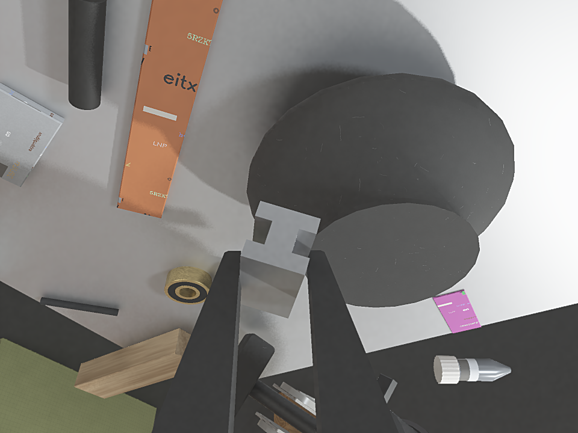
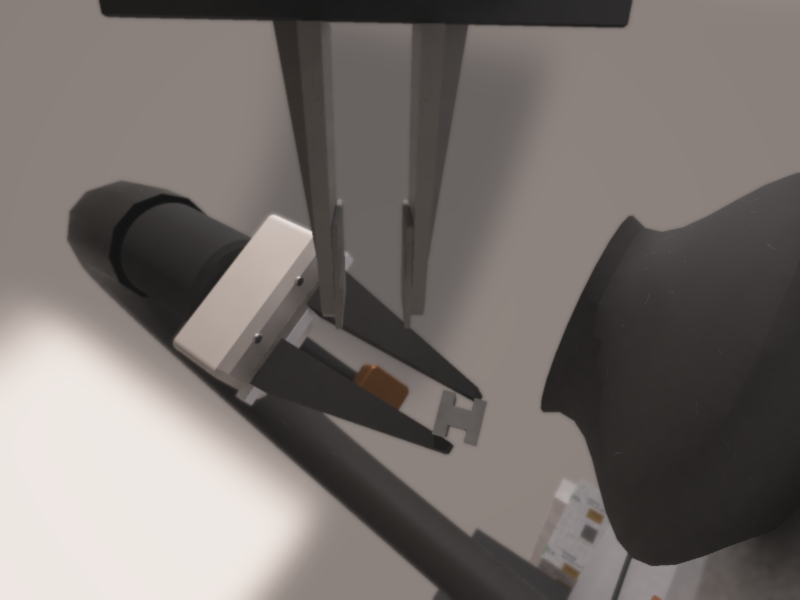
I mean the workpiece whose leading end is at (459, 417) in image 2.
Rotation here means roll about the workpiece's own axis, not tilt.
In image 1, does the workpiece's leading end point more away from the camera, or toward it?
Away
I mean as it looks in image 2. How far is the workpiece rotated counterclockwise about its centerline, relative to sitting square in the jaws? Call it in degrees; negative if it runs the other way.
16
